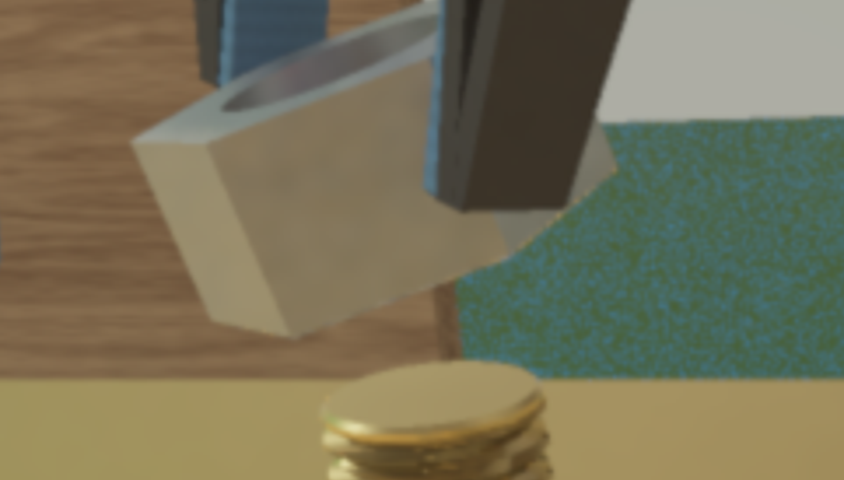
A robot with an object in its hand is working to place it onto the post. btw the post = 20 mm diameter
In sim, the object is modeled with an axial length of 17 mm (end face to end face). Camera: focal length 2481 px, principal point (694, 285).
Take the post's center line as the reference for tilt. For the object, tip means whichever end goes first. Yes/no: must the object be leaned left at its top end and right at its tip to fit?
no
